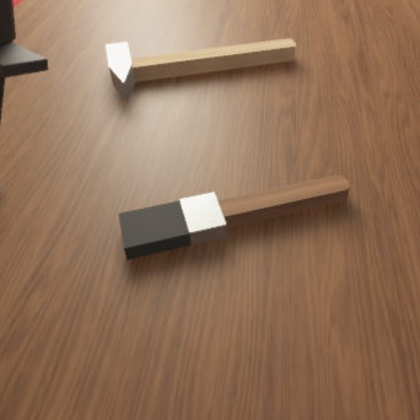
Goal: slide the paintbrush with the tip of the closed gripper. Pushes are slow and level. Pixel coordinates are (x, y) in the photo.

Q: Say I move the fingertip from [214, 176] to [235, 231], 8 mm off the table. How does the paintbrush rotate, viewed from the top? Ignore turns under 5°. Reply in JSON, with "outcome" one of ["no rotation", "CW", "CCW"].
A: {"outcome": "CW"}
